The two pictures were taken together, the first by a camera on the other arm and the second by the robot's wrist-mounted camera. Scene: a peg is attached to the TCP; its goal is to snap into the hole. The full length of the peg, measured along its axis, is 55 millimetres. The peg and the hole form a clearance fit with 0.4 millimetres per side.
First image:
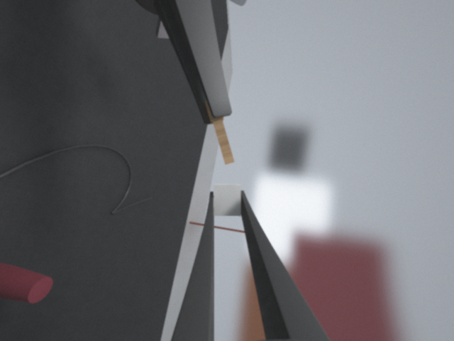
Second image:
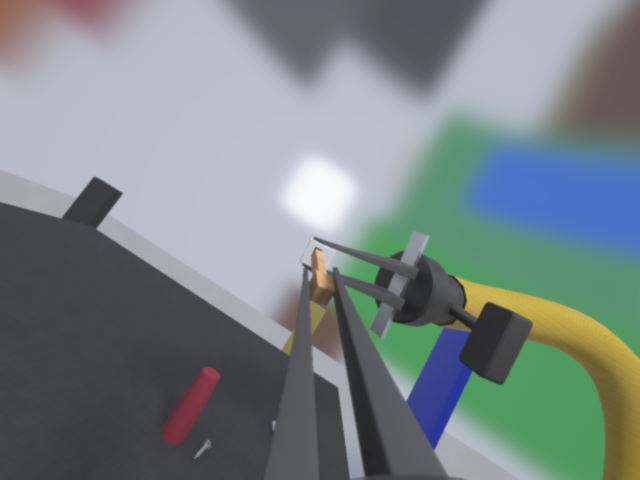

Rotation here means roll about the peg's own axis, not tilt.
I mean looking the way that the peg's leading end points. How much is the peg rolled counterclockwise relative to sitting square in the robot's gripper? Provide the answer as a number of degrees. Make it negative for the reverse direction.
-29

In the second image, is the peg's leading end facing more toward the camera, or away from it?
away

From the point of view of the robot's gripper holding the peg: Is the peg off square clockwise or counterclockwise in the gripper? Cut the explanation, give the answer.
clockwise

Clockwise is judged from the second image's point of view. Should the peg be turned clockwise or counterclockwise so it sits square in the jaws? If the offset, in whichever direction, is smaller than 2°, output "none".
counterclockwise
